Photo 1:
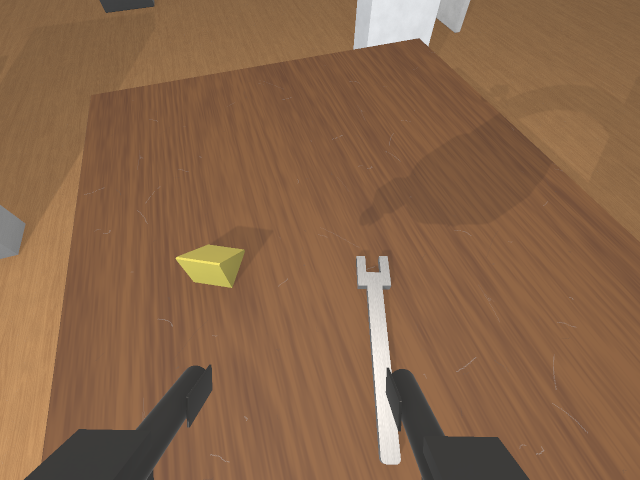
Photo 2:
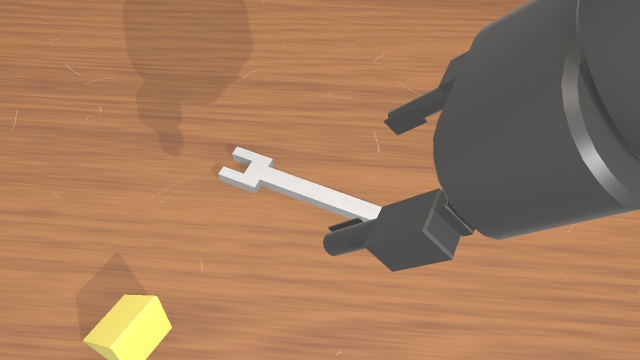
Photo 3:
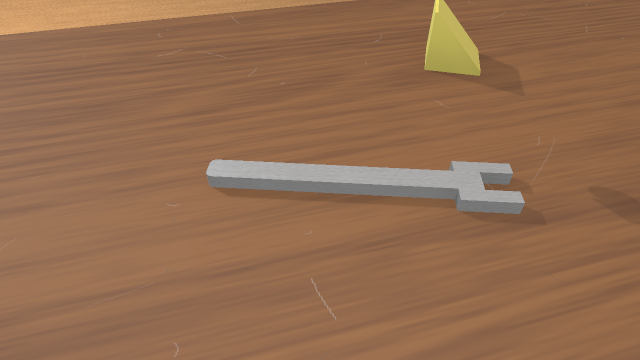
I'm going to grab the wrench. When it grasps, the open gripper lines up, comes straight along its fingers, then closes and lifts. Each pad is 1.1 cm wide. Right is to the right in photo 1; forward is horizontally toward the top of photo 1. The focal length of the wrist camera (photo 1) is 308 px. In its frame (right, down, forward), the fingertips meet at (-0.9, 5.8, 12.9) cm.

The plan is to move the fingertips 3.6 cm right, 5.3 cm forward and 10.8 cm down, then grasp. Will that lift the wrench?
No.
